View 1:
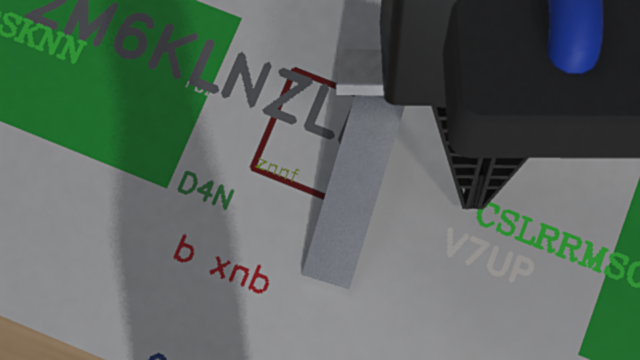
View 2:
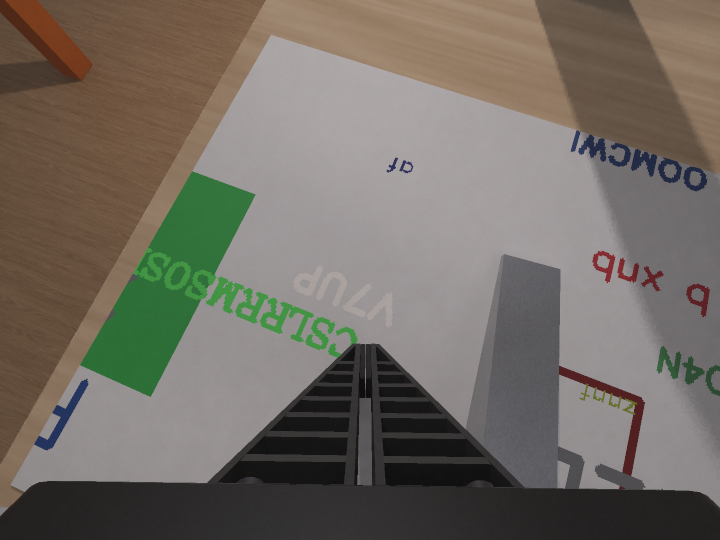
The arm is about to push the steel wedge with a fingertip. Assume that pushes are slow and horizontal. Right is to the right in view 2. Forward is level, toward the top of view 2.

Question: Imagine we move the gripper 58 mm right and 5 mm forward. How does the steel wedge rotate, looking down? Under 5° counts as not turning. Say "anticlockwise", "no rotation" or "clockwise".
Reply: clockwise
